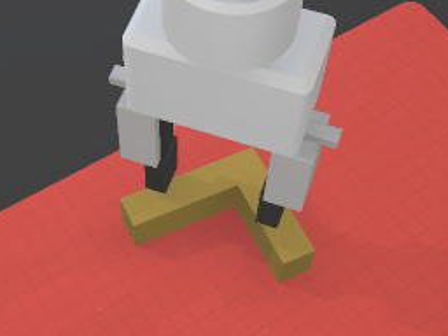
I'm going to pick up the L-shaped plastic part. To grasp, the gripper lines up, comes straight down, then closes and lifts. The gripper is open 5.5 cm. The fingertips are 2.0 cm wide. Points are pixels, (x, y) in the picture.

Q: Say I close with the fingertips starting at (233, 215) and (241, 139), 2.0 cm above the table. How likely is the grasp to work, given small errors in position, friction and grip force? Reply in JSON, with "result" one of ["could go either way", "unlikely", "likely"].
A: {"result": "could go either way"}
